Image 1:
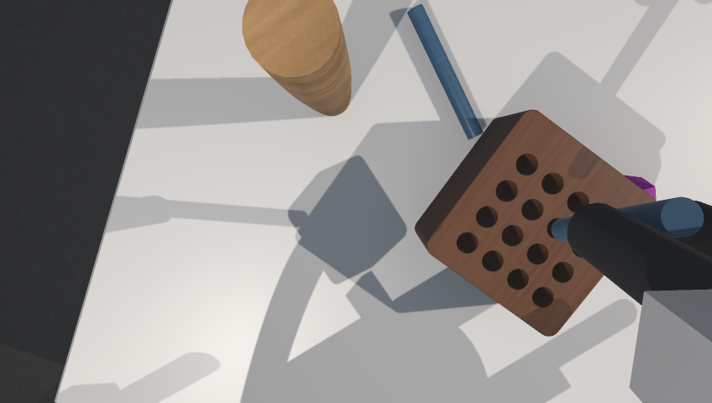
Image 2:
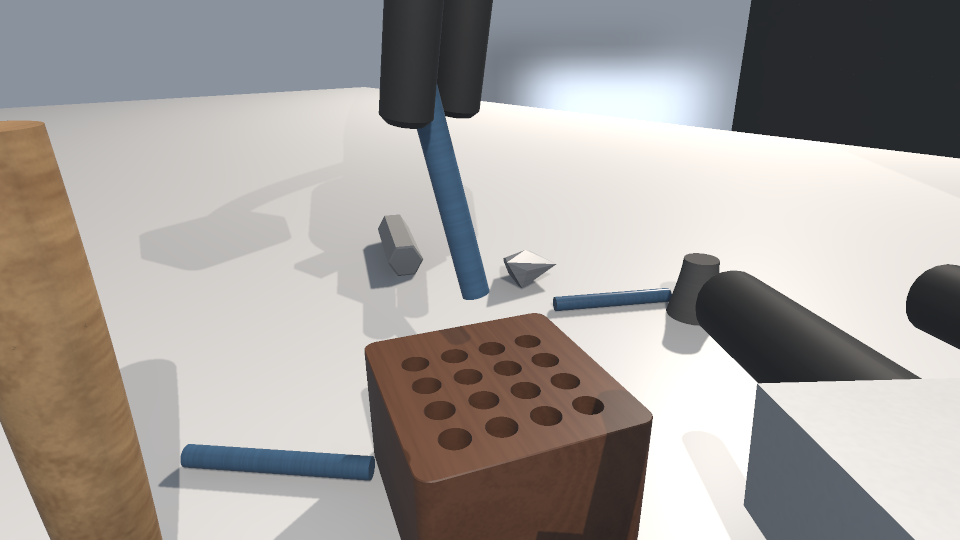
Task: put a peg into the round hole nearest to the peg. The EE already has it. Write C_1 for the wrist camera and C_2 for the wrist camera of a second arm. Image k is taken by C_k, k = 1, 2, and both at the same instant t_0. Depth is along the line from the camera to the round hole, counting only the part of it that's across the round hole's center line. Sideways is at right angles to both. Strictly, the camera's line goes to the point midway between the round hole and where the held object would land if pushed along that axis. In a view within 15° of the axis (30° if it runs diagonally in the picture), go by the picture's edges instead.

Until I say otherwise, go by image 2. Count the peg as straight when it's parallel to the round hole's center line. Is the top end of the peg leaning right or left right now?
Left

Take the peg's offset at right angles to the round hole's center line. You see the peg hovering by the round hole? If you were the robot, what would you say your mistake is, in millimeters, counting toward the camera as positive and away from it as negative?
+1.9 mm

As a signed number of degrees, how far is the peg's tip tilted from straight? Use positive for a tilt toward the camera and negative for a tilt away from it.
+3°

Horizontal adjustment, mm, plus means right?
-2.9 mm
